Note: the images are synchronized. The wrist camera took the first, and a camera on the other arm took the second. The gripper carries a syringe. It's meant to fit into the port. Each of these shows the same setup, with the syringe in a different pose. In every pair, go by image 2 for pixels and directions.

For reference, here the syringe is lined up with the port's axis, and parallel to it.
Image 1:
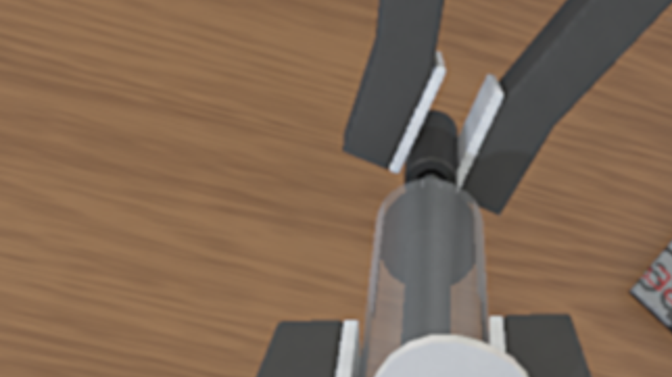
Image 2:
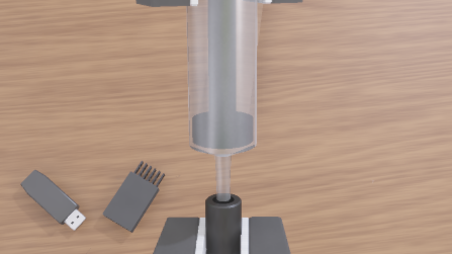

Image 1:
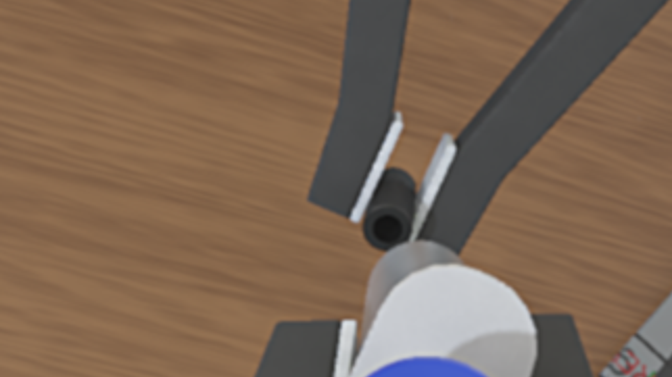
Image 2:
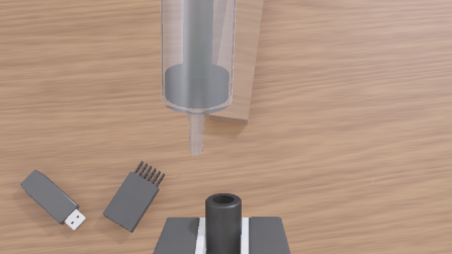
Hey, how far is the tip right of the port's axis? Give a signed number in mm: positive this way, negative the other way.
-7
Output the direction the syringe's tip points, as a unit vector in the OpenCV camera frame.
[-0.05, 0.92, 0.40]

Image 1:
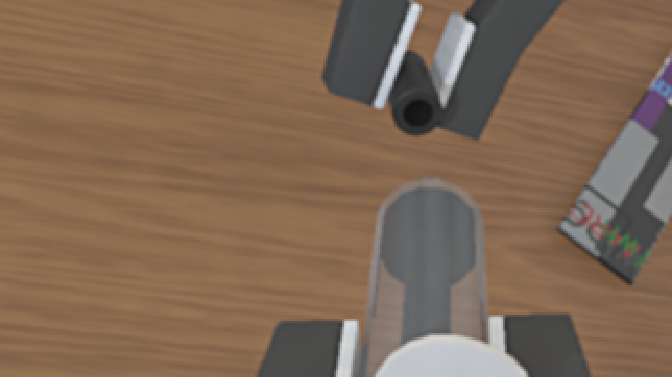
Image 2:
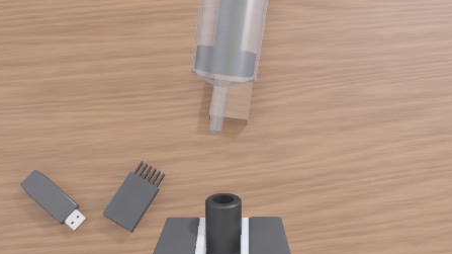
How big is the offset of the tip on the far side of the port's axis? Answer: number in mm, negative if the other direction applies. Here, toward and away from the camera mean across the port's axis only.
6
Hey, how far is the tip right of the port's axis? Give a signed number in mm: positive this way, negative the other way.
-2
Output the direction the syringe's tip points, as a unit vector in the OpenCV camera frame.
[-0.15, 0.98, 0.14]

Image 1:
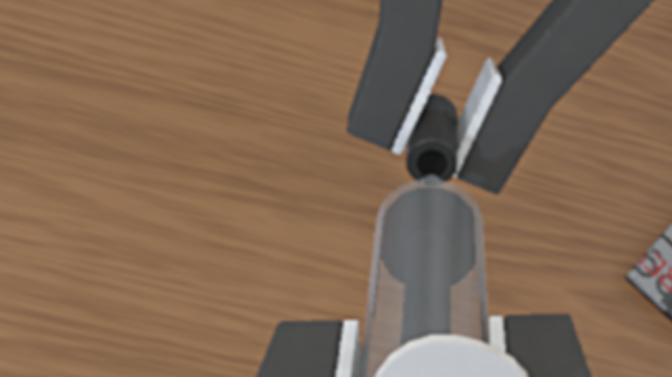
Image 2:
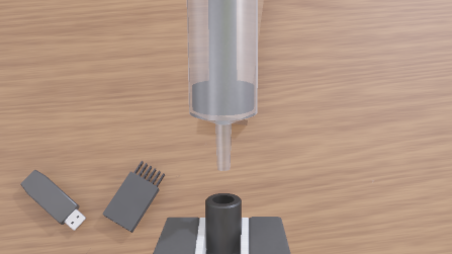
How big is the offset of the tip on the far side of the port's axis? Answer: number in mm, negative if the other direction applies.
0
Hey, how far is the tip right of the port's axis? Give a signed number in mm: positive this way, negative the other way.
0
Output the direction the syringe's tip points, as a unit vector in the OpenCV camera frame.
[0.00, 0.98, 0.21]

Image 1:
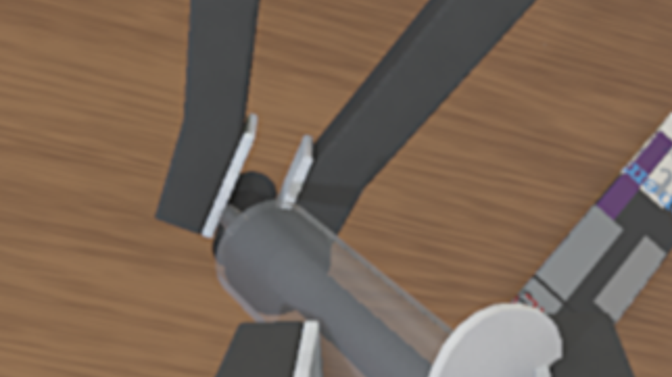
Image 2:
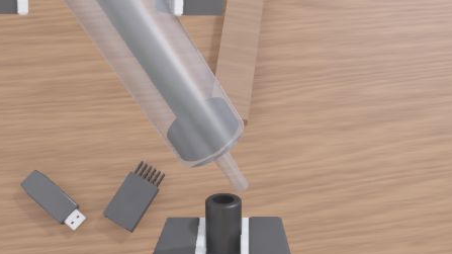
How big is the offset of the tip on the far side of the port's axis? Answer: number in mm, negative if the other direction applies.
-11
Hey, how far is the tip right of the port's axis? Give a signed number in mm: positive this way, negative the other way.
5
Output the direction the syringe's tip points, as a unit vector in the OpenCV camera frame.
[0.46, 0.78, 0.42]
